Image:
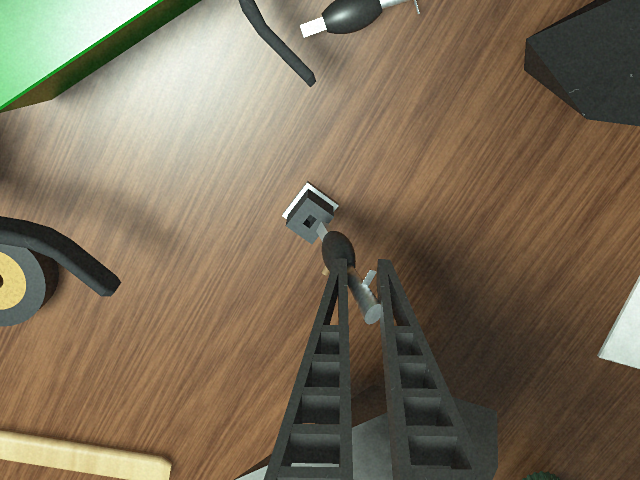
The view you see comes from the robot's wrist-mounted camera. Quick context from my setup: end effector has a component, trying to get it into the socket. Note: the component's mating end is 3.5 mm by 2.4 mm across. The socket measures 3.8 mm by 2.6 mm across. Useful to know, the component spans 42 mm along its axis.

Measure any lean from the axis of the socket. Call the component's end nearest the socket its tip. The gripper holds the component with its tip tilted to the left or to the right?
The tip is tilted to the left.

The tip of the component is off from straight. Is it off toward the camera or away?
toward

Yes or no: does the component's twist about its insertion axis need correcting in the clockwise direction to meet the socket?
Yes

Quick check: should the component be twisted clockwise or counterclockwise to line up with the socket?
clockwise

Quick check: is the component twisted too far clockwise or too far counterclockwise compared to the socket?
counterclockwise

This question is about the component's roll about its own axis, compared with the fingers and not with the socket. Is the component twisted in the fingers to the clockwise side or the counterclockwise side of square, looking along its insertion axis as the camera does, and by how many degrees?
the clockwise side, 26 degrees

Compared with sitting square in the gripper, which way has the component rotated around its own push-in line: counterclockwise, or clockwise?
It has rotated clockwise, by 26 degrees.

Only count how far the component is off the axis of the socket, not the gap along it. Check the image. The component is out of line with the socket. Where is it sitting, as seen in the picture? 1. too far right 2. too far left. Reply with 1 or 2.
1

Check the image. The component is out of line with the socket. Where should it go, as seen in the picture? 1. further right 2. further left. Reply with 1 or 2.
2
